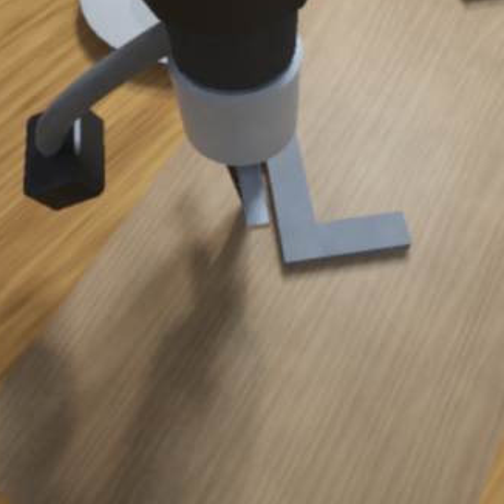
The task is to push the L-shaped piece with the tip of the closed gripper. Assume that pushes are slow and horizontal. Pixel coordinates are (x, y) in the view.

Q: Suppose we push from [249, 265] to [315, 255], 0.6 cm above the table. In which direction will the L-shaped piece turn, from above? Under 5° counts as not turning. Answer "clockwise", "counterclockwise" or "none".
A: counterclockwise
